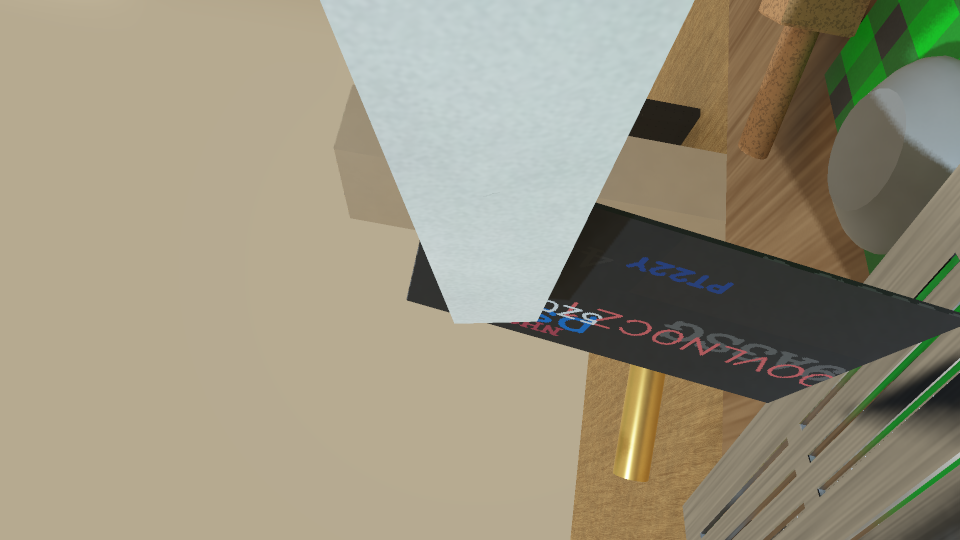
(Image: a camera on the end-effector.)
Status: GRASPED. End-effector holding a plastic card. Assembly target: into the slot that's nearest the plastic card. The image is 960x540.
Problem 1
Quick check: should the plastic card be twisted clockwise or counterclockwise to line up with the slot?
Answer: counterclockwise

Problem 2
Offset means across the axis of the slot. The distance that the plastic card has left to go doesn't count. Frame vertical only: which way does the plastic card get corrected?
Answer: Toward the bottom

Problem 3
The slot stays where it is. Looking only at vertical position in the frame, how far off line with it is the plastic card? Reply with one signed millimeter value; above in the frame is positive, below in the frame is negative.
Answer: +2.7 mm

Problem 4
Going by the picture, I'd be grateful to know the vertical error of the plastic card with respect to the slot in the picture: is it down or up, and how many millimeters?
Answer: Up, 2.7 mm

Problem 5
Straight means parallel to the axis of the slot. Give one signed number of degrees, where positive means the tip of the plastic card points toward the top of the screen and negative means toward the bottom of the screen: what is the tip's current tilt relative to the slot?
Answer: -6

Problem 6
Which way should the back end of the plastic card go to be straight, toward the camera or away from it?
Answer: Away from the camera, by 4°.
